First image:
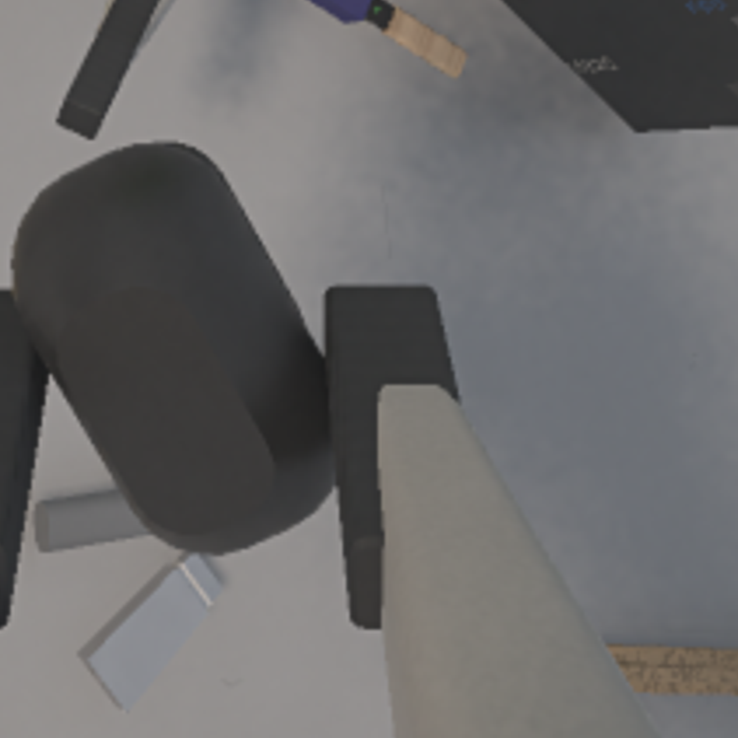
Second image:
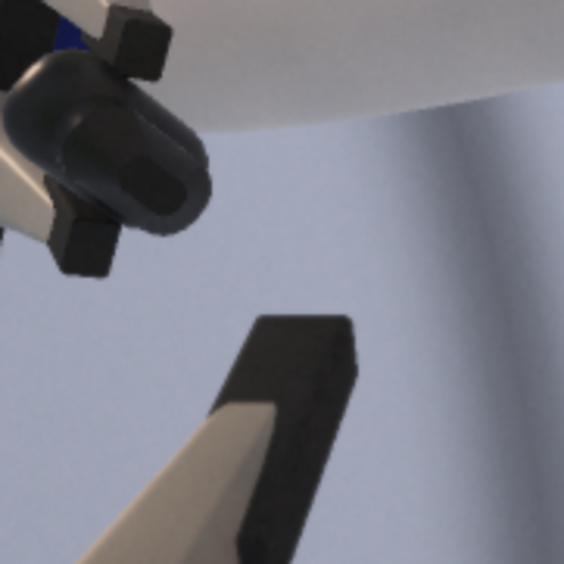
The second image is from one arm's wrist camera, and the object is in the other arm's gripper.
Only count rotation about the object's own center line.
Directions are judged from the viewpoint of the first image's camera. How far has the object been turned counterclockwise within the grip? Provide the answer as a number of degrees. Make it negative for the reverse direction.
28
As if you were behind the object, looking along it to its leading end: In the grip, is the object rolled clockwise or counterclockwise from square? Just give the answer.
Counterclockwise
